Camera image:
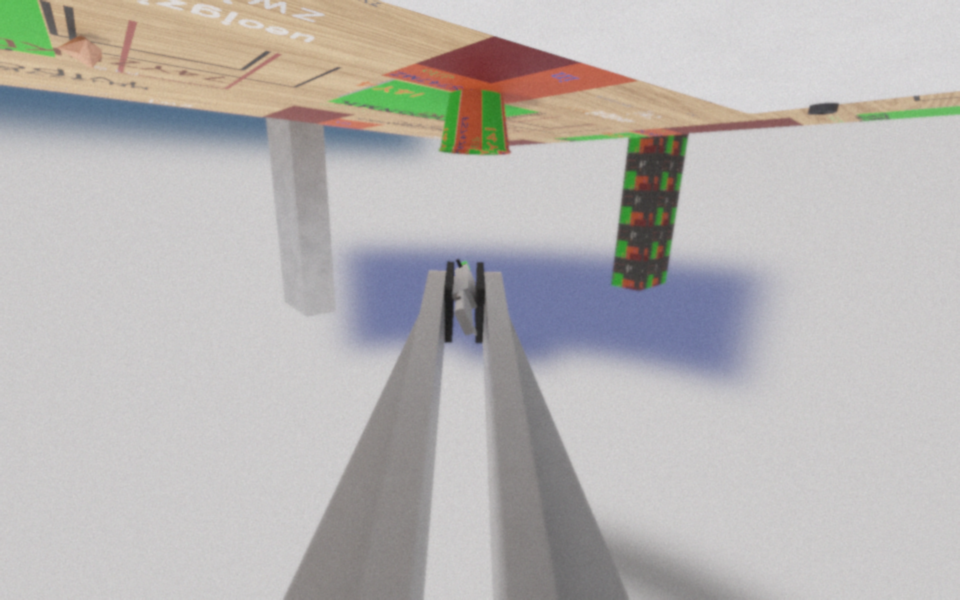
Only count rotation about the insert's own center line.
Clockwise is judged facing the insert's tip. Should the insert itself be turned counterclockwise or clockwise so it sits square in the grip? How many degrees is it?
Counterclockwise, 26 degrees
